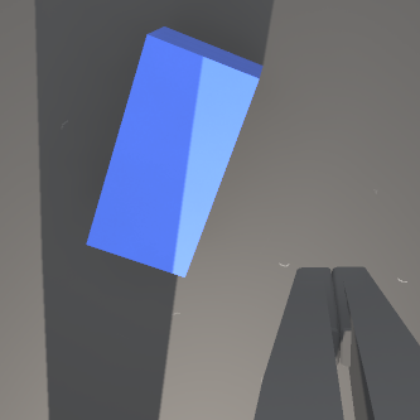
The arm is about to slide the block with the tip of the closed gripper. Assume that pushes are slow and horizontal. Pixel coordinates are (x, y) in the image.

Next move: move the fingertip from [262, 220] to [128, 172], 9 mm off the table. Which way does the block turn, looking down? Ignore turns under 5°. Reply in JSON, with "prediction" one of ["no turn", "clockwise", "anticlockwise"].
{"prediction": "clockwise"}
